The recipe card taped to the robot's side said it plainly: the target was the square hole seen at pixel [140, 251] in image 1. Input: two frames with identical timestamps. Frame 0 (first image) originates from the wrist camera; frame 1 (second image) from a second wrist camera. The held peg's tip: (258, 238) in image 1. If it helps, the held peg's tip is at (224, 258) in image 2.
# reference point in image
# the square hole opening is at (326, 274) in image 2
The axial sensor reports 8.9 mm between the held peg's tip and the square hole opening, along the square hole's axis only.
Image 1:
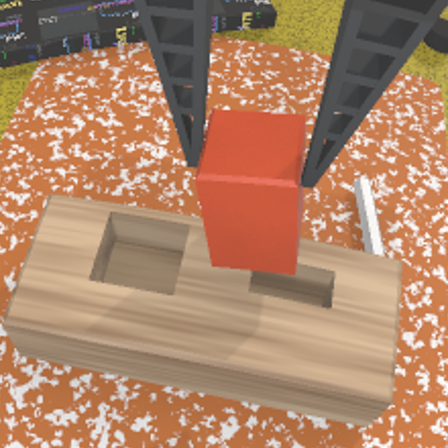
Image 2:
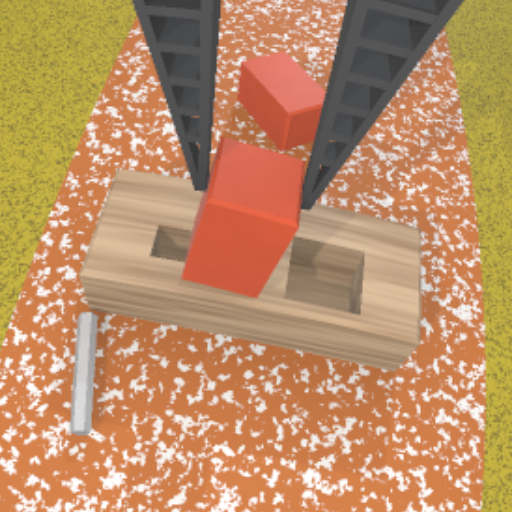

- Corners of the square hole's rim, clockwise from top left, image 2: (293, 235), (364, 251), (360, 315), (284, 298)
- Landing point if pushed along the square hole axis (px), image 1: (255, 252)
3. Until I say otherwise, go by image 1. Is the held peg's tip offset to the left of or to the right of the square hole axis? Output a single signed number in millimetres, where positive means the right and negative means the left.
39.0
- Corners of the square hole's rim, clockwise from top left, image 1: (110, 211), (190, 224), (173, 295), (88, 280)
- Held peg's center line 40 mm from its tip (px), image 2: (254, 189)
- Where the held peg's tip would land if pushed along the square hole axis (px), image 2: (223, 271)
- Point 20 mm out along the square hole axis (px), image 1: (137, 217)
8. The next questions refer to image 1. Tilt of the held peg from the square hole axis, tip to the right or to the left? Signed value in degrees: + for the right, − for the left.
9.0
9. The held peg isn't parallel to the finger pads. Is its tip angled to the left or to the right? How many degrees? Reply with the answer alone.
Right, 9.0°
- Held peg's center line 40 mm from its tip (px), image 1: (253, 157)
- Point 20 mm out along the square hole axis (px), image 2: (338, 244)
